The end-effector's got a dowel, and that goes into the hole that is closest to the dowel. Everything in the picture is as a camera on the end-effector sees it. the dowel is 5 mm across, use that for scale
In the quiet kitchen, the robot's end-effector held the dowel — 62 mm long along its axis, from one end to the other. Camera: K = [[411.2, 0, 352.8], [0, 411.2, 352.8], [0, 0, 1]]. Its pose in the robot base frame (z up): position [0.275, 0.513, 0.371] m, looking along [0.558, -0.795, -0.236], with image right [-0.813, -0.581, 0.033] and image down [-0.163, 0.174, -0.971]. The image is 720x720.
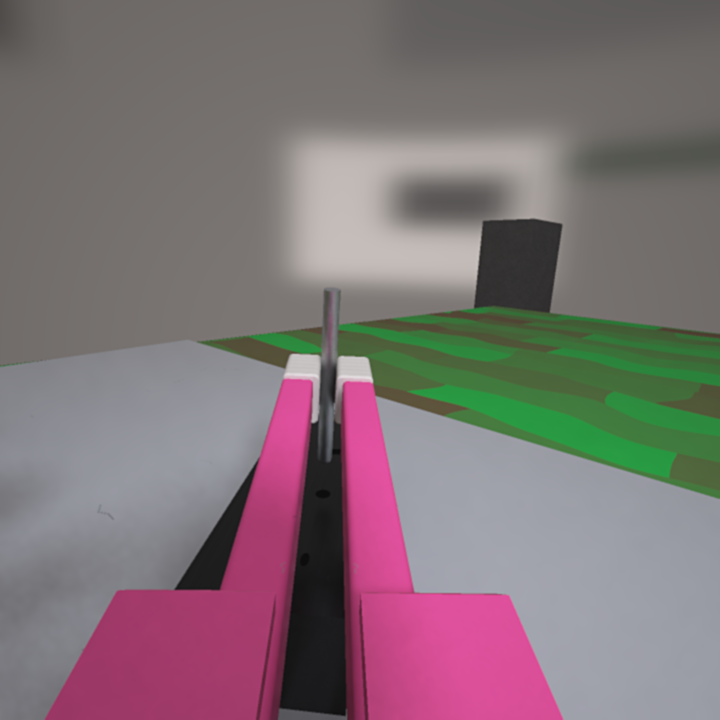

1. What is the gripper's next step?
Tilt the dowel's top 9 deg away from the viewer, pivoting on its leading end. Move the dowel 0.004 m toward the viewer. Then push it straight in.

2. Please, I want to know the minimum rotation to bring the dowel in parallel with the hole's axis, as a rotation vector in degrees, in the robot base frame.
[6, 7, 0]

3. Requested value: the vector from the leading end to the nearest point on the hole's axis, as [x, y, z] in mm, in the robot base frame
[-2.4, 3.4, 0.0]
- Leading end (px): (324, 462)
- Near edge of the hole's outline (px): (322, 498)
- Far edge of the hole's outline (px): (323, 489)
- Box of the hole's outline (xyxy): [315, 489, 330, 498]
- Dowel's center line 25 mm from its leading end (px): (327, 399)
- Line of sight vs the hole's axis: 57 deg
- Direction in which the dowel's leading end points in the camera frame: [-0.06, 0.92, 0.38]
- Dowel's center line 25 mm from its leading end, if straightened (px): (325, 394)
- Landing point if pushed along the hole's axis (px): (323, 487)
